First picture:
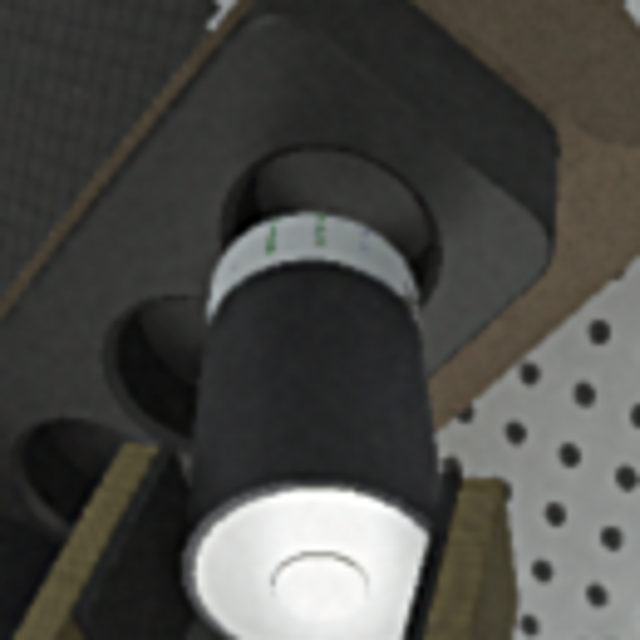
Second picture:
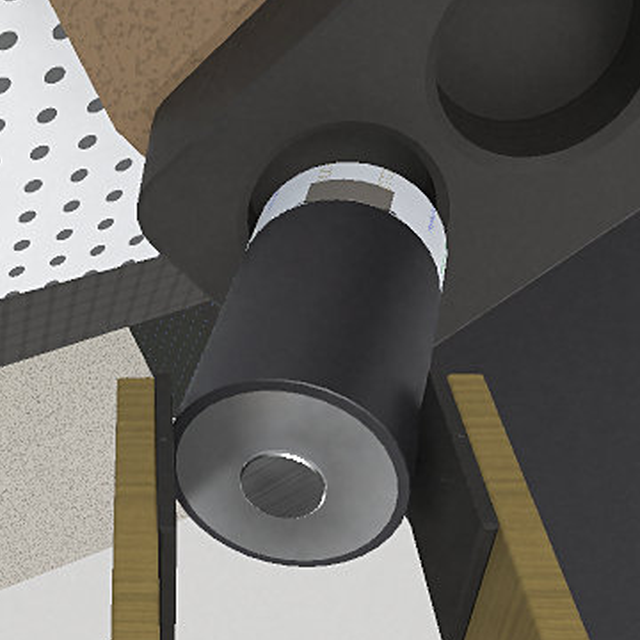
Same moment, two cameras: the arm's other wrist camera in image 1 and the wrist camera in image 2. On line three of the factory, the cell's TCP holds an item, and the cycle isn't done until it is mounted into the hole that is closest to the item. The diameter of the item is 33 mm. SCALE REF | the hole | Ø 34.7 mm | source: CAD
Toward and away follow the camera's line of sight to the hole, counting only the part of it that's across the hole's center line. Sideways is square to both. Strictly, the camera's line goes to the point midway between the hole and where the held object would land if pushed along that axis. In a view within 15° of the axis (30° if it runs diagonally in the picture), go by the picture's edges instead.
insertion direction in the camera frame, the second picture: [0.08, -0.68, 0.73]
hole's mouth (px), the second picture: (341, 222)
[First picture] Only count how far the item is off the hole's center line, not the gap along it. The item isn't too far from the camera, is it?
Yes, it is.
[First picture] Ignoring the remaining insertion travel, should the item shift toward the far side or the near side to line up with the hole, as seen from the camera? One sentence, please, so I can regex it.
It should shift toward the near side.
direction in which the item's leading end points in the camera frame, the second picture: [0.28, -0.66, 0.70]
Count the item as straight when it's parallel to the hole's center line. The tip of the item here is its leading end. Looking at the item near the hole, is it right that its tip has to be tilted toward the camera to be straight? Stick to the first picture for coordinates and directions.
Yes
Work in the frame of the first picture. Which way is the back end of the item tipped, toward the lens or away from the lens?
Toward the lens
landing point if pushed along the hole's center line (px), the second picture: (343, 212)
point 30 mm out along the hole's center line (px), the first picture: (292, 353)
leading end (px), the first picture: (313, 303)
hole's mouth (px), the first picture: (329, 246)
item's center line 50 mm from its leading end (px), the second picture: (298, 430)
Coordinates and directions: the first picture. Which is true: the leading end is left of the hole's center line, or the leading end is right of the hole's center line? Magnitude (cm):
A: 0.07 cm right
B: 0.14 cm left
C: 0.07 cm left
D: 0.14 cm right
A
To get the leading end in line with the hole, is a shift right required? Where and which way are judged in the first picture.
no
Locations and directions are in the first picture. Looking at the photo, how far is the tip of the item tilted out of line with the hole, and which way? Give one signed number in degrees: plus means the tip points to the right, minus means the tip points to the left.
-10°
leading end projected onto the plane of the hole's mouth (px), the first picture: (329, 257)
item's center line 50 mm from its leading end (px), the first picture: (317, 519)
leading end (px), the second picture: (348, 251)
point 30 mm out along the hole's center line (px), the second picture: (351, 313)
